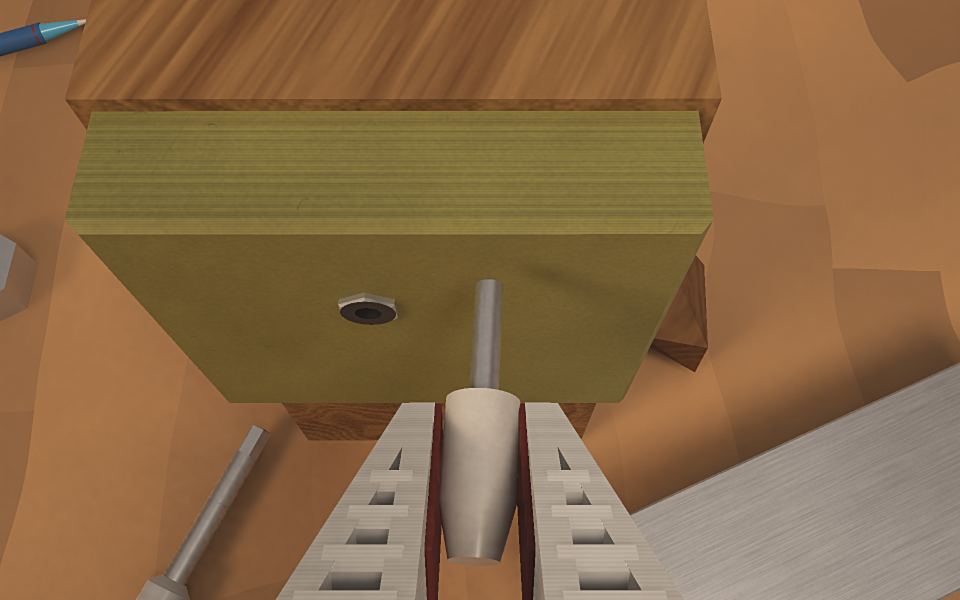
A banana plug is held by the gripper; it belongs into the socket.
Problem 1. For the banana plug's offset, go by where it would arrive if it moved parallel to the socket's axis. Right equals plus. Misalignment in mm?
18.5 mm
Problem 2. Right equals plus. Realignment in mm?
-18.5 mm
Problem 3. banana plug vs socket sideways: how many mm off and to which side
18.5 mm, right
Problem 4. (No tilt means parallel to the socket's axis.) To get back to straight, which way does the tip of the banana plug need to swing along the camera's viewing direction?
Toward the camera
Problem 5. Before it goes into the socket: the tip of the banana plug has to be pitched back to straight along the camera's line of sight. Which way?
Toward the lens
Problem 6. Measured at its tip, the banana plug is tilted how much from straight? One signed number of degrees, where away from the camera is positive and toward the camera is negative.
+2°
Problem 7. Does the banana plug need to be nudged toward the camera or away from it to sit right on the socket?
Away from it
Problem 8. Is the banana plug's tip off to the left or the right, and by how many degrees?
The right, 3°
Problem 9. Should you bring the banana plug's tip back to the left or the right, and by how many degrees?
The left, 3°
